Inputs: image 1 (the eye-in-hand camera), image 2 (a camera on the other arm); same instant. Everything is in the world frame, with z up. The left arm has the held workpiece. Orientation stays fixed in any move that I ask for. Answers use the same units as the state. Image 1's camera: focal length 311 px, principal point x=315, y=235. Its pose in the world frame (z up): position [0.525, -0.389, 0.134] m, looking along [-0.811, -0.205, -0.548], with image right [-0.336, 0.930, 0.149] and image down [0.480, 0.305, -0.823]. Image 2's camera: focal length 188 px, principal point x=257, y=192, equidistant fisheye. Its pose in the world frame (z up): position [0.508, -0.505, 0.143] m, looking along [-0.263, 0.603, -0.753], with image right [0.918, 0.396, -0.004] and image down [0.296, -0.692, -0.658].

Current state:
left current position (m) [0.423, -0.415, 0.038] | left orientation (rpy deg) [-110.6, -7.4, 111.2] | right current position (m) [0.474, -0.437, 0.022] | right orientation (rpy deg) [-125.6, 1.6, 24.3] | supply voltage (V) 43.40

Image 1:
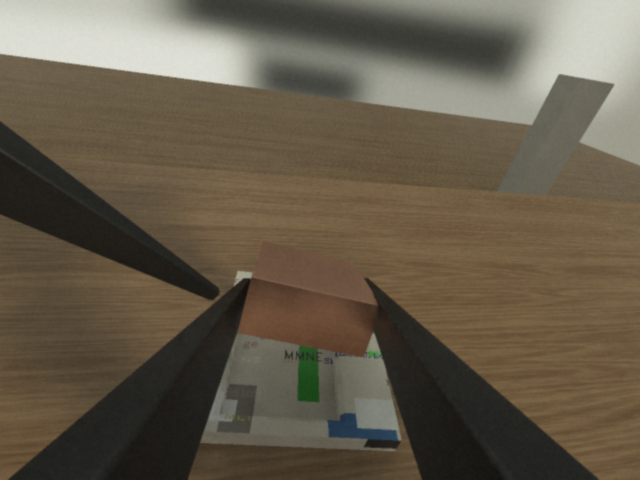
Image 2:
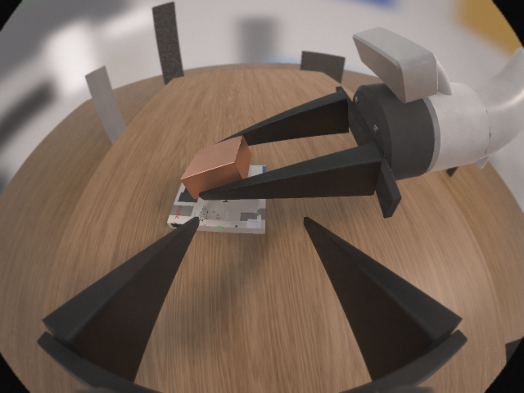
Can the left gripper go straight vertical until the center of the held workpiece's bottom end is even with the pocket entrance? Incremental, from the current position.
[0.000, 0.000, -0.025]
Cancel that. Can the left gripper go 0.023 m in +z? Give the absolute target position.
[0.423, -0.415, 0.061]
